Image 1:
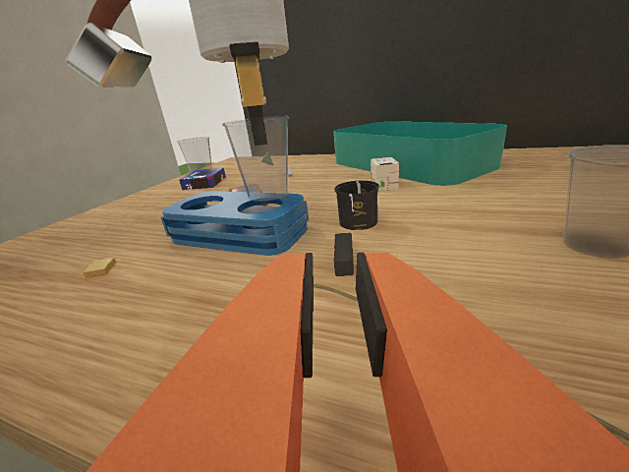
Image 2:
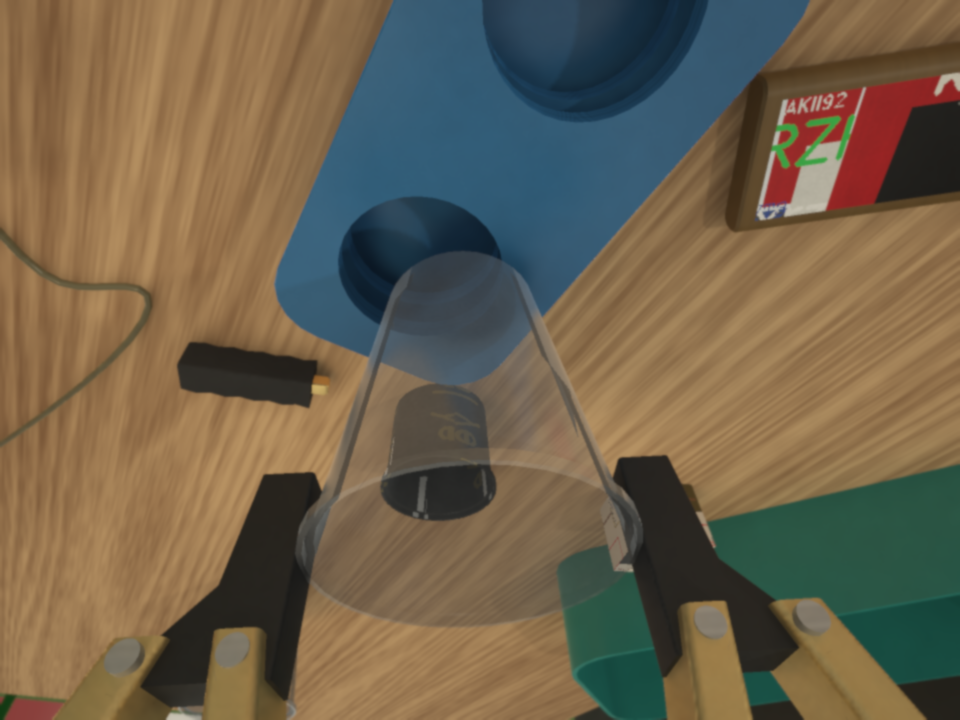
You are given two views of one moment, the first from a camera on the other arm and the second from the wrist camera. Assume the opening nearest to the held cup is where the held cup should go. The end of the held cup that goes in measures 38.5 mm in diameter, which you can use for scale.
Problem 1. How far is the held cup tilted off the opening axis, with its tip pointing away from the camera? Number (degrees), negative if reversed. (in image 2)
-0.3
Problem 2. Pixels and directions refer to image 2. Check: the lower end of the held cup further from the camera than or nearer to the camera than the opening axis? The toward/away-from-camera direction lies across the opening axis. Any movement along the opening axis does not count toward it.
further
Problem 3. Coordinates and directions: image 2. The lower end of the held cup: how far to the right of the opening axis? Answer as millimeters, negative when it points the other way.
10.8
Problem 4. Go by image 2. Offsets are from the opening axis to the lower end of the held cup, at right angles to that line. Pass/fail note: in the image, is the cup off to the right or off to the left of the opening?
Off to the right
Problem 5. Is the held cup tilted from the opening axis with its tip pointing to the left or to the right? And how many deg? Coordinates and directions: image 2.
left, 0.7 deg
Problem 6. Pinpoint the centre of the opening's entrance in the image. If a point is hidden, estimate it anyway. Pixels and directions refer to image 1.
(260, 205)
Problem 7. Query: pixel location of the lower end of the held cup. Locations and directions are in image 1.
(268, 194)
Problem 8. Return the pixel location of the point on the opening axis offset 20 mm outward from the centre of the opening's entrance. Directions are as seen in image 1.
(256, 184)
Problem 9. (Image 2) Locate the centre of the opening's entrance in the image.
(421, 273)
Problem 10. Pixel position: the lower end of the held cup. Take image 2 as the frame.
(461, 314)
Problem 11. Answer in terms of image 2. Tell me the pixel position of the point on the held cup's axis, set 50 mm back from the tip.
(468, 471)
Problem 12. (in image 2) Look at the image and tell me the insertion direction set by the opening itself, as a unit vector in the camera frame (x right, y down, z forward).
[-0.04, -0.68, 0.73]
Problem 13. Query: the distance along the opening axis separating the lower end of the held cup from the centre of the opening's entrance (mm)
5.8 mm
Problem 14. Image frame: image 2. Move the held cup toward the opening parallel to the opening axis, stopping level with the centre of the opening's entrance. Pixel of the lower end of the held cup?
(461, 301)
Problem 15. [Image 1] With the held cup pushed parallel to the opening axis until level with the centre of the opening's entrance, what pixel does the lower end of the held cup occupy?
(269, 200)
